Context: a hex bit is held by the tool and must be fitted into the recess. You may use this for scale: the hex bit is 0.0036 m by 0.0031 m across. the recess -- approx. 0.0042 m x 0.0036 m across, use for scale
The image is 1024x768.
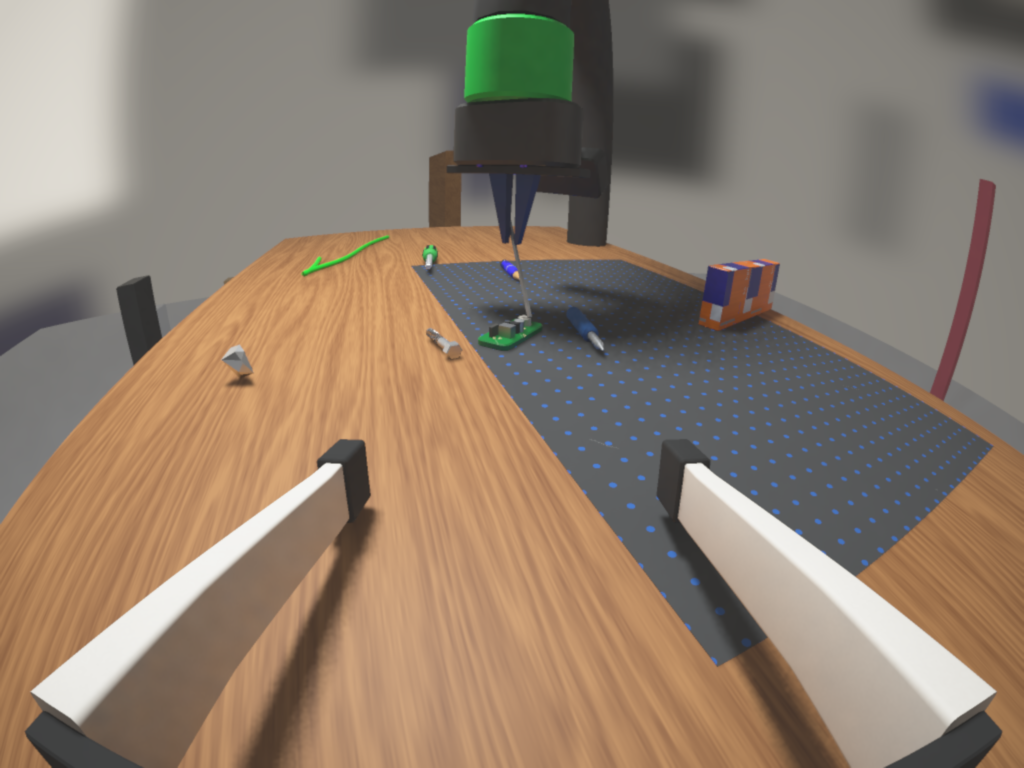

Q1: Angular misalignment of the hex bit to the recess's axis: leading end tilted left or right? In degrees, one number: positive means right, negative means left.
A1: 14
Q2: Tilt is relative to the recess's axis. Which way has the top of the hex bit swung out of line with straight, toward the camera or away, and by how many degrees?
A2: Away from the camera, 31°
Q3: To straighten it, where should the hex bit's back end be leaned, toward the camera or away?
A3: It should be leaned toward the camera.
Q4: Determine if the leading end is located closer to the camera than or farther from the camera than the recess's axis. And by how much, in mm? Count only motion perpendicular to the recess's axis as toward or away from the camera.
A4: Hard to tell from this view: probably between 9.0 mm closer and 1.0 mm farther. I'd look again from closer, or from another side.
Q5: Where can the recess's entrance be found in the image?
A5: (524, 317)
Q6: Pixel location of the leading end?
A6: (529, 317)
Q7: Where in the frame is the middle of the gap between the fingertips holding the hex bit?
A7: (511, 244)
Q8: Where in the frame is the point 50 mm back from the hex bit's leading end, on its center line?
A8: (515, 251)
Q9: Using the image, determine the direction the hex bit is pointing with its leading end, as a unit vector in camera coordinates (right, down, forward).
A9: [0.19, 0.98, -0.08]
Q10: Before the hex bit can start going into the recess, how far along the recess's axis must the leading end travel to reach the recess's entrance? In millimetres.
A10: 0.9 mm
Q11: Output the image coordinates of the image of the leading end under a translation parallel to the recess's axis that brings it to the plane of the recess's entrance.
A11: (529, 318)
